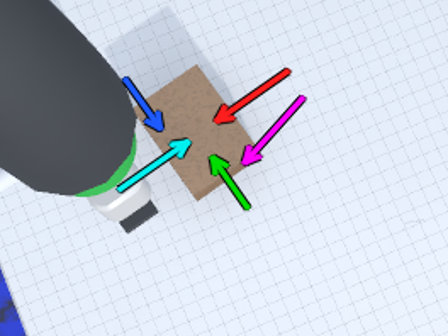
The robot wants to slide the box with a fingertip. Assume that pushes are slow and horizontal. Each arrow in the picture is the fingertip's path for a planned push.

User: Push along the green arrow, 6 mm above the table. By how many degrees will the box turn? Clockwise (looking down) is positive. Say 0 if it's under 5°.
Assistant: 0
